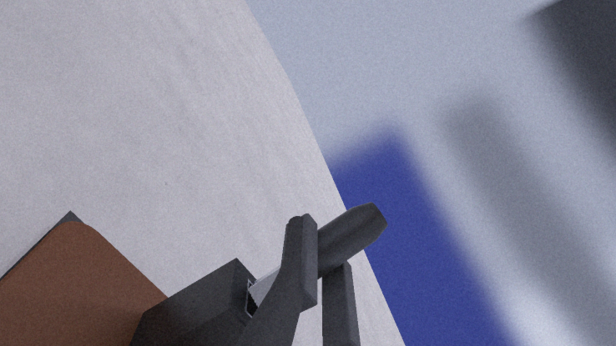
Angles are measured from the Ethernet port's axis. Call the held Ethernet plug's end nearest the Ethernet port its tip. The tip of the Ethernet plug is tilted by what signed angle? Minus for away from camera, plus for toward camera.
+12°

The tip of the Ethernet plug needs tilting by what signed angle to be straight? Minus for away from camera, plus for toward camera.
-12°

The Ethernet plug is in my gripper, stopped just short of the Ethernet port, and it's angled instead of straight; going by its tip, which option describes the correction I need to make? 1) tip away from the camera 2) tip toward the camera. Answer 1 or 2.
1

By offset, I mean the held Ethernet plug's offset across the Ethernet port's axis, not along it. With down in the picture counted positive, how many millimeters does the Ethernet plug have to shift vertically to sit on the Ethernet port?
2.0 mm

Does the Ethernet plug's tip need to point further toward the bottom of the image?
No

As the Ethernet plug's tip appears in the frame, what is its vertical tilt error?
Tip tilted down
